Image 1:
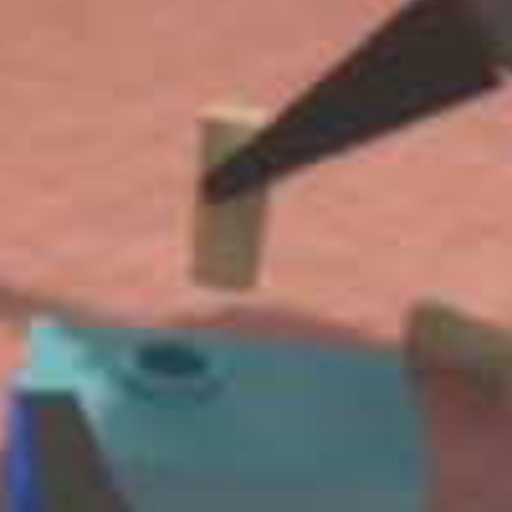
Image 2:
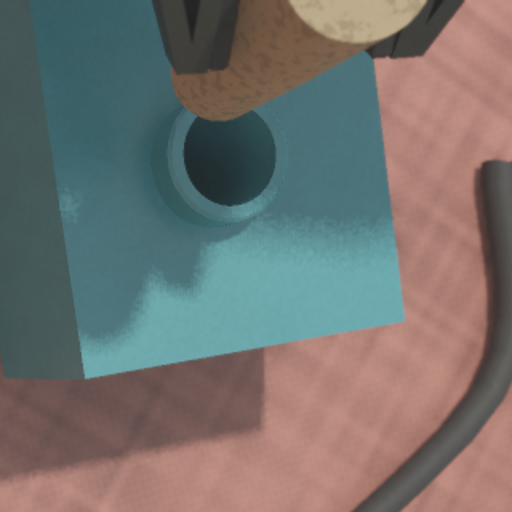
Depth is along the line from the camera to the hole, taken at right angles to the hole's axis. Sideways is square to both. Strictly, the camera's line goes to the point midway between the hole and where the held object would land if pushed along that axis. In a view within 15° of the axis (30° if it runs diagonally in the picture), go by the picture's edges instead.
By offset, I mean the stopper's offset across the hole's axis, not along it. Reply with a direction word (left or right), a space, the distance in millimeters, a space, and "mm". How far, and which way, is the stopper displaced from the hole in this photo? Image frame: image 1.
right 6.9 mm

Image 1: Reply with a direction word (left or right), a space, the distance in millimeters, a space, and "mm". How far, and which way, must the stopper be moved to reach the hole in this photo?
left 6.9 mm

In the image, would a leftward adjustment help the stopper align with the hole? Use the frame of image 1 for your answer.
Yes

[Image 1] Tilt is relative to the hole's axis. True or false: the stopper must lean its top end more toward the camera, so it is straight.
True

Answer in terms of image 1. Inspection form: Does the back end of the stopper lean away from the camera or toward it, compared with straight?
The back end leans 9.2° away from the camera.

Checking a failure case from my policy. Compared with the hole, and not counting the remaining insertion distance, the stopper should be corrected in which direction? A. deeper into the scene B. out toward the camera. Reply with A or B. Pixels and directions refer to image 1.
B

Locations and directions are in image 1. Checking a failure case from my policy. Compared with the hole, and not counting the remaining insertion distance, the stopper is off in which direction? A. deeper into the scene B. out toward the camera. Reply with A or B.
A

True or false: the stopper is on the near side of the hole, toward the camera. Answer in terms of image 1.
False
